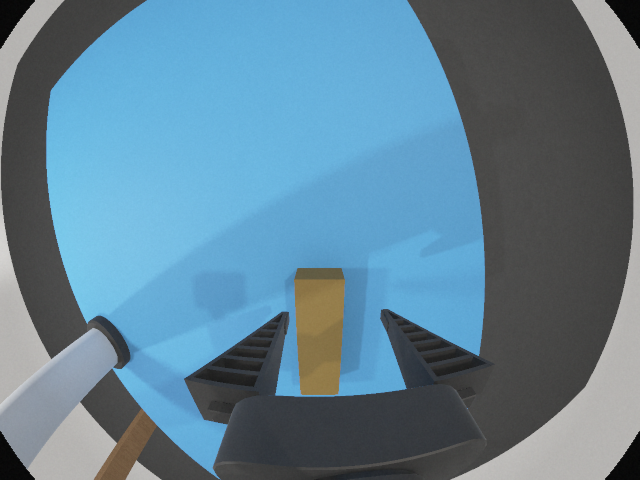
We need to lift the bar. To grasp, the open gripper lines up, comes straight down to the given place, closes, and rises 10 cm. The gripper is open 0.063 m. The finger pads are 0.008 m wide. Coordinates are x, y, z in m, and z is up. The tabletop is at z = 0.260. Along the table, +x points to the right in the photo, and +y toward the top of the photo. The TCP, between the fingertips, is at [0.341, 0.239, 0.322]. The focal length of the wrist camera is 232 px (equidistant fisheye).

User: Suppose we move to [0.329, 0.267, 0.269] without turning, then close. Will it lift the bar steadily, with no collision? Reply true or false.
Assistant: false

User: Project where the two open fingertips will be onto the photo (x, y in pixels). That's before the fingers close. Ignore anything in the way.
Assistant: [281, 256] and [354, 255]

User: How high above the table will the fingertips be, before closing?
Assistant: 0.009 m

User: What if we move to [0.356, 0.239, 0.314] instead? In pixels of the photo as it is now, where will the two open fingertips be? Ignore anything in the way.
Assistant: [310, 311] and [396, 307]

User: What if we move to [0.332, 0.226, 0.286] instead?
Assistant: [284, 307] and [358, 306]

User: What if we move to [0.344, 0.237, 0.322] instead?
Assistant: [292, 319] and [383, 316]

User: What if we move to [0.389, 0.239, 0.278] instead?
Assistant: [350, 290] and [418, 287]

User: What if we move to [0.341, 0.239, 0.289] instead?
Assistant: [294, 296] and [370, 294]

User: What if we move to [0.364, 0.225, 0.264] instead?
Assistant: [321, 298] and [387, 295]

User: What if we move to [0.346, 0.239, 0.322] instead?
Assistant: [295, 316] and [386, 313]
